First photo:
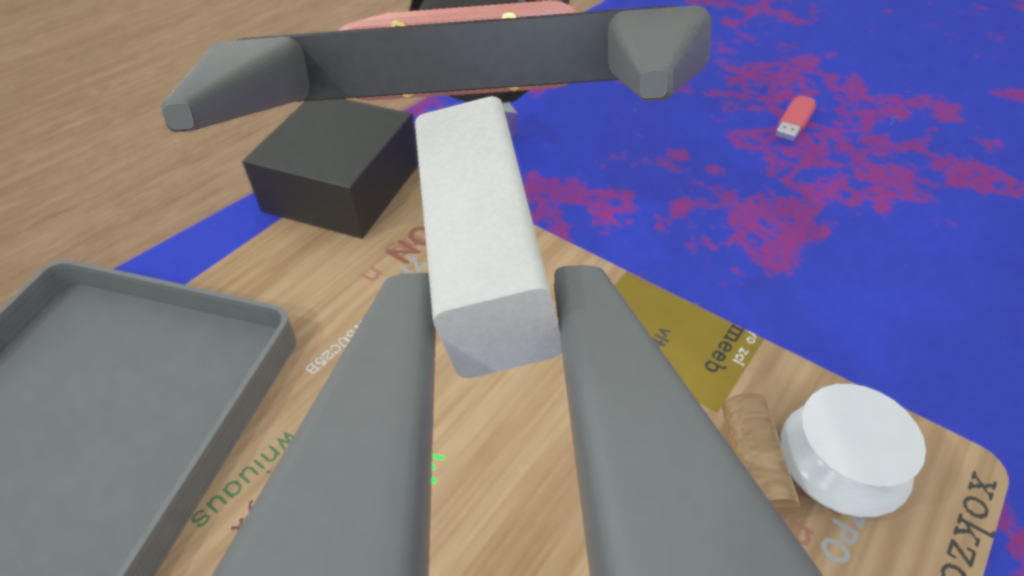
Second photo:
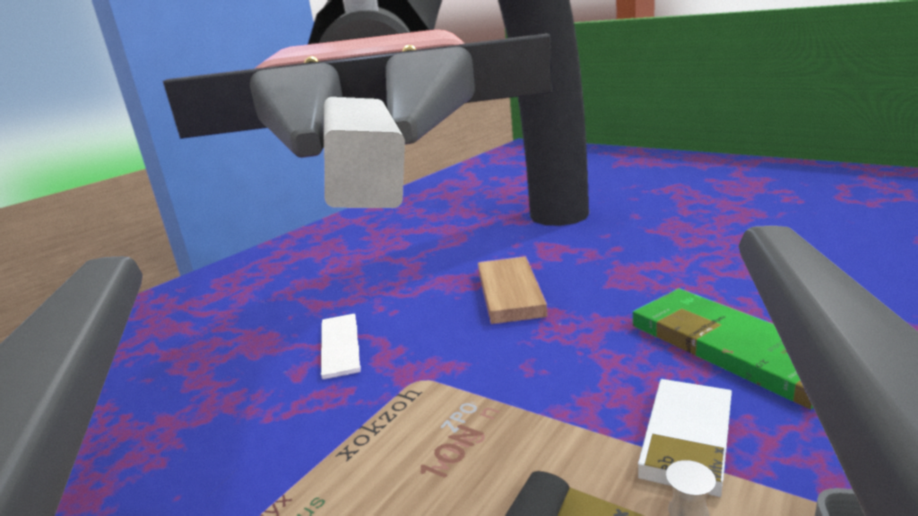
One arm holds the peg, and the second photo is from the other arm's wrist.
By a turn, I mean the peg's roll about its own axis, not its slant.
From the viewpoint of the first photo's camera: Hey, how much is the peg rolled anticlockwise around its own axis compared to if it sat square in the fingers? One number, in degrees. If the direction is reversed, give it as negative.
10

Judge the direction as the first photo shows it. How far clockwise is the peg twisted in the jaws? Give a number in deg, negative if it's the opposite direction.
-10

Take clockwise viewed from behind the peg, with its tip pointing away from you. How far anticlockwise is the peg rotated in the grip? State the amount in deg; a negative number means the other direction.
10
